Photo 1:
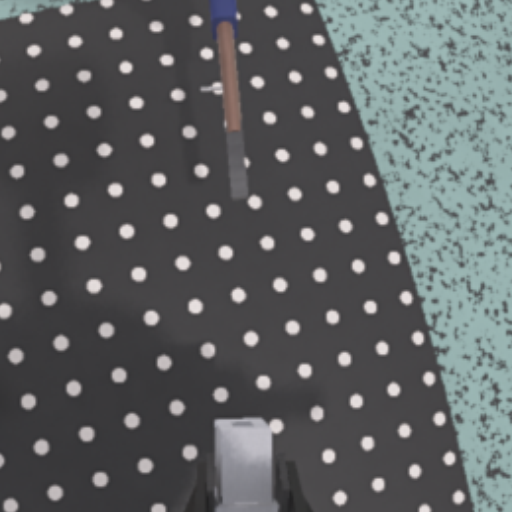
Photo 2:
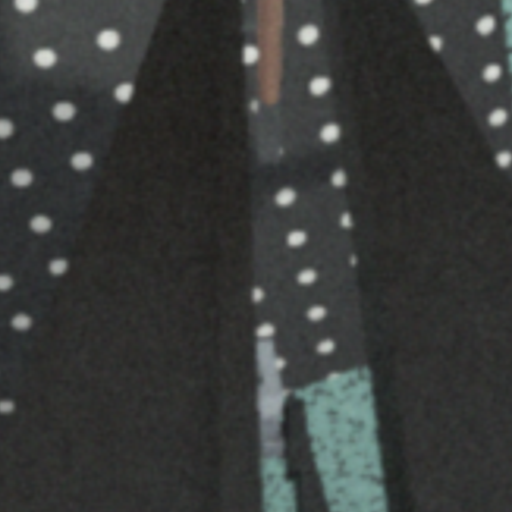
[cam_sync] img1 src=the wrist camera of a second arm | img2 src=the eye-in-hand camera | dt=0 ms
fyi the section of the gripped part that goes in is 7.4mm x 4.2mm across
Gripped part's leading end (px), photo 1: (239, 197)
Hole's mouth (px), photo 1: (241, 423)
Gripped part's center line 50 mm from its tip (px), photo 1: (223, 18)
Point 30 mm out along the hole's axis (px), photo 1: (239, 300)
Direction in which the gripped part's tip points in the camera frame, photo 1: [0.08, 0.98, 0.19]
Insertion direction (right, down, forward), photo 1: [0.02, 0.99, 0.15]
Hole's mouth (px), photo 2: (249, 369)
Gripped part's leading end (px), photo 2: (267, 149)
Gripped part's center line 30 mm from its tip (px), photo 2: (269, 27)
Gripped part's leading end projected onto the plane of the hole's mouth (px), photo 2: (251, 332)
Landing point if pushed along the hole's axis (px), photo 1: (244, 417)
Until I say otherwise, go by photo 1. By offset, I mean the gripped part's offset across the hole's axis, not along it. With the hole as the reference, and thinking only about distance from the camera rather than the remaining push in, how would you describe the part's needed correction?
Closer to the camera
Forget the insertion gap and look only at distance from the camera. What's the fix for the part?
Move it toward the camera.
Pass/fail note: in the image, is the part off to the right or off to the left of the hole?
Off to the right
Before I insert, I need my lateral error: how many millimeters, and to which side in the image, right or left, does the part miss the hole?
0.8 mm, right
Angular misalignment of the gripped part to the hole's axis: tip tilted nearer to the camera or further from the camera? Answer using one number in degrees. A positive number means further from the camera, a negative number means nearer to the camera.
+3
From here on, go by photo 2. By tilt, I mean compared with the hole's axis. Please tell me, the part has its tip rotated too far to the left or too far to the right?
Too far to the right.
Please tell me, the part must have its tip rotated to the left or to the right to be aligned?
To the left.
